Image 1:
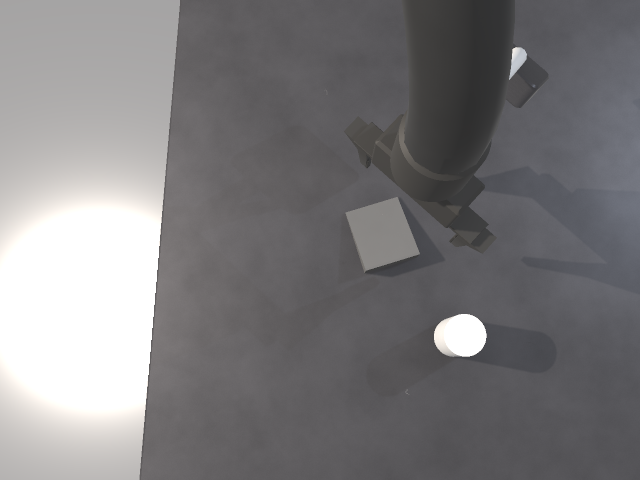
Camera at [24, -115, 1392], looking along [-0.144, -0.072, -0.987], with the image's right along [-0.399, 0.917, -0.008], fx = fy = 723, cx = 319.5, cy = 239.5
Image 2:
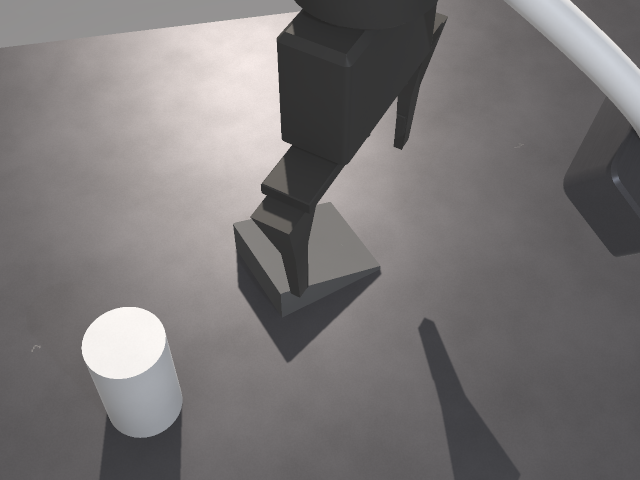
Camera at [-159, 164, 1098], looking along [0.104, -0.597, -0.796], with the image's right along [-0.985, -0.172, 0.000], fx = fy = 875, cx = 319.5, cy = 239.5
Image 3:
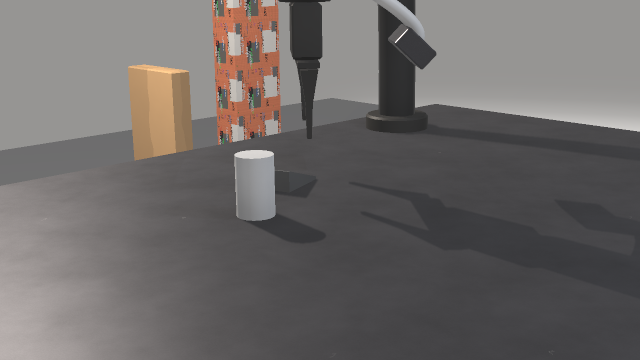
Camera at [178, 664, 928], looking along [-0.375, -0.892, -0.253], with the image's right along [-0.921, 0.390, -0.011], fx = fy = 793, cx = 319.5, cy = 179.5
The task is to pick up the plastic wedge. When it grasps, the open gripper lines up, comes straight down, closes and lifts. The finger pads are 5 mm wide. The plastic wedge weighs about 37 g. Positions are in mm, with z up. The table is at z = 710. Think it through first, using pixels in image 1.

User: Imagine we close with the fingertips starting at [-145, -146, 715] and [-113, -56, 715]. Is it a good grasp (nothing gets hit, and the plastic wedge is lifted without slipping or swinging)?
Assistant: Open fingertips: [365, 181] and [440, 248]
Their height above the table: 5 mm
Way in: clear.
The fingers overlap it by 5 mm from their tips.
They meet a corner or a slope.
That's too steep for friction to hold.
Answer: No
